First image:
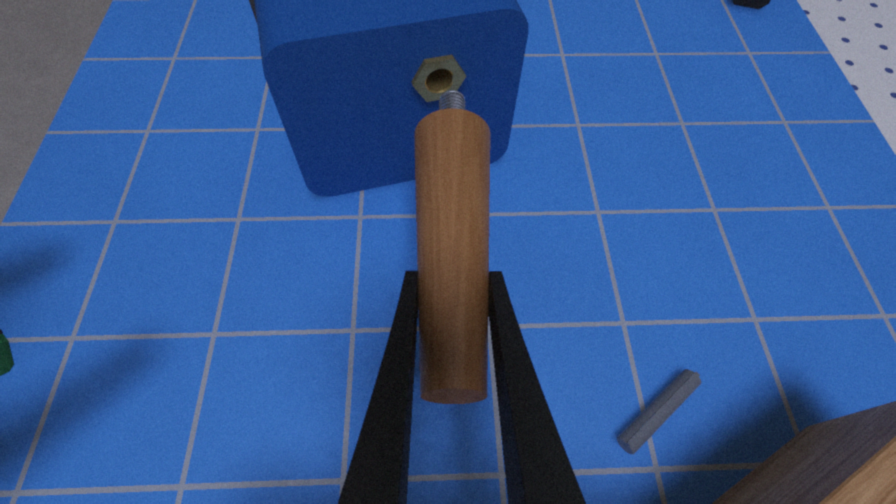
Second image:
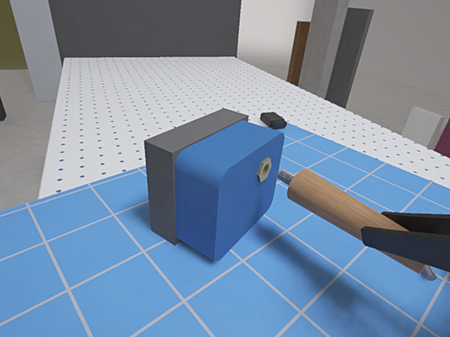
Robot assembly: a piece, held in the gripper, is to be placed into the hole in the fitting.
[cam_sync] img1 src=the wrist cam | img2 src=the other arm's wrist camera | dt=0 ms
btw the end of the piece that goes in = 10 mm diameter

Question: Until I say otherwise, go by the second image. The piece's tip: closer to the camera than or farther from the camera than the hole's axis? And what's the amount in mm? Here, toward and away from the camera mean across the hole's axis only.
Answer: 0.5 mm farther
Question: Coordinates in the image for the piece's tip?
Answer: (280, 173)
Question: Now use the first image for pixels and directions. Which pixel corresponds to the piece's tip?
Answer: (452, 99)
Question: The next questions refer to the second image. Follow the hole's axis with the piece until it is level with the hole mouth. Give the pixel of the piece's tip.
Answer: (266, 168)
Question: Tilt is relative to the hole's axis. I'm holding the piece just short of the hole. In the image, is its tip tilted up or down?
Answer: Up
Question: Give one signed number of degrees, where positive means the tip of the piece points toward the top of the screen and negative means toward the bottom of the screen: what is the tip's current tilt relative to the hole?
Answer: 8
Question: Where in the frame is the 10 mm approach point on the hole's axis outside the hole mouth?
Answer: (276, 174)
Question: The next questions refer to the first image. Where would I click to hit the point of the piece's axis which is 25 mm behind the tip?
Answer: (452, 150)
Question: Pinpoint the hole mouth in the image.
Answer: (439, 81)
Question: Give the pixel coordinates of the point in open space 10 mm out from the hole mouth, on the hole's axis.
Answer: (446, 98)
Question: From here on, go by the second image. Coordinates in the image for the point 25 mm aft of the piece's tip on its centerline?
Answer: (305, 188)
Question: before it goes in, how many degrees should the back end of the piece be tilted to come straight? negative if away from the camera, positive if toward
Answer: -13°
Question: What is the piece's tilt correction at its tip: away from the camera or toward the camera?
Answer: The tip needs 13° toward the camera.
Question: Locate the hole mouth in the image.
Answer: (265, 170)
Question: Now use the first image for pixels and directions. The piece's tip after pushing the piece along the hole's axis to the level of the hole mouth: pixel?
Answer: (443, 77)
